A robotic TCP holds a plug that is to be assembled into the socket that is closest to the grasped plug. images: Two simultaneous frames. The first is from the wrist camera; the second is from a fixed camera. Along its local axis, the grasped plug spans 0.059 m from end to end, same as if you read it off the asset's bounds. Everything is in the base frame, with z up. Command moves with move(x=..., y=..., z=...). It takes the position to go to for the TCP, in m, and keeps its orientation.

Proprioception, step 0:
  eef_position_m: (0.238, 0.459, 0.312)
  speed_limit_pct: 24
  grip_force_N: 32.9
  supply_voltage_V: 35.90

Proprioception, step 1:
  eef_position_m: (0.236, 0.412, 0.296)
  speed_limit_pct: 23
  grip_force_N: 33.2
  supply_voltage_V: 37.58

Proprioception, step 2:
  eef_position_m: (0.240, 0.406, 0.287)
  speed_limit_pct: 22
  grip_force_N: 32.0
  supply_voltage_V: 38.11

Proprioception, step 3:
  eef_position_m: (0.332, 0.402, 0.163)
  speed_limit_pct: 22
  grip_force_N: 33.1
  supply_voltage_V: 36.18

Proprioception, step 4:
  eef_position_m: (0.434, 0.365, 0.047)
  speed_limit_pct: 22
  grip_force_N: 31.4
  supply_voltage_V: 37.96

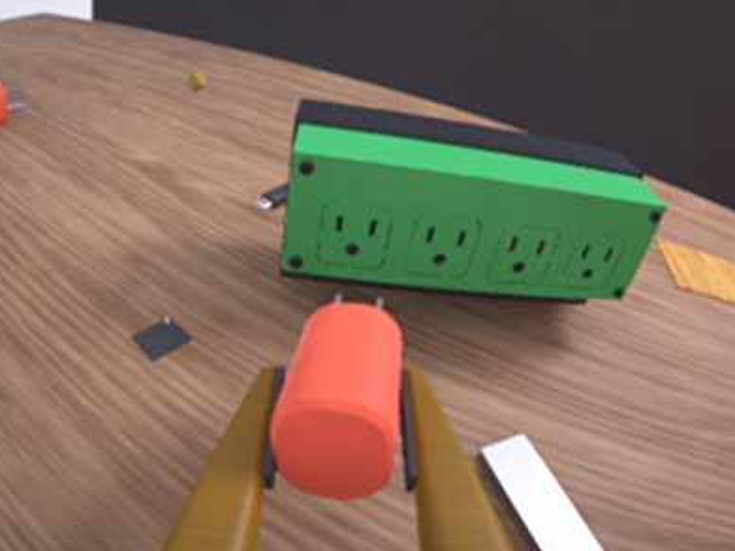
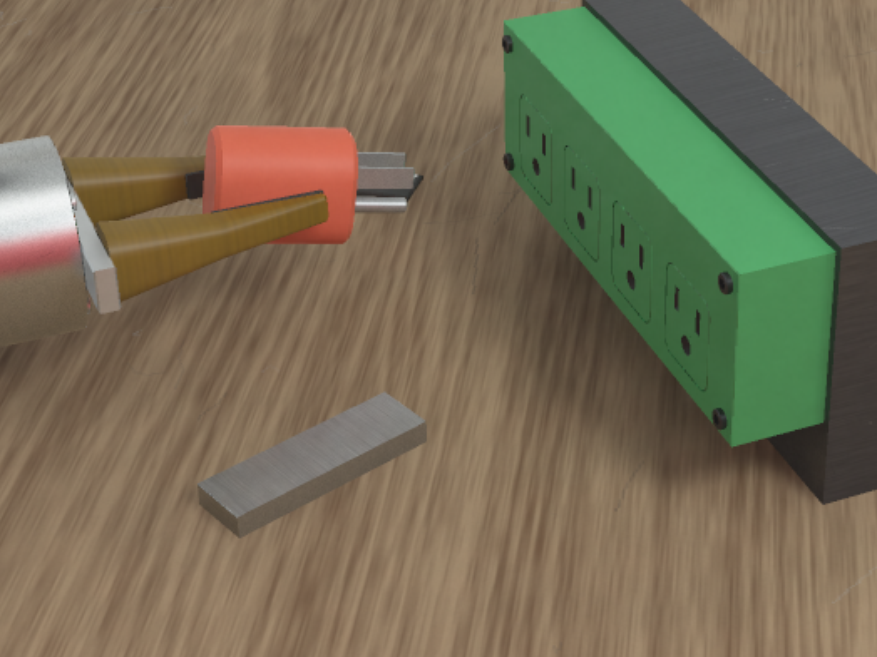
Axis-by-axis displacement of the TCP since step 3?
(0.102, -0.037, -0.116)

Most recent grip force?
31.4 N
